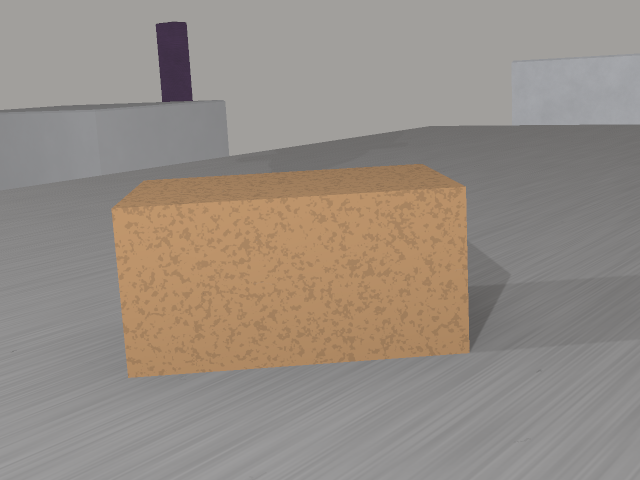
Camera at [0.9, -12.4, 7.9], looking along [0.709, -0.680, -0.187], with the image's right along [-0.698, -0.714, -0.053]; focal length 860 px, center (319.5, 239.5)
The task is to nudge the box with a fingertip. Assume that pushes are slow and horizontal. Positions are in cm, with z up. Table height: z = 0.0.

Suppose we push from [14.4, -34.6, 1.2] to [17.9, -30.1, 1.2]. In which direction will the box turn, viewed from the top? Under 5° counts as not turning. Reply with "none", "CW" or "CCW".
CW
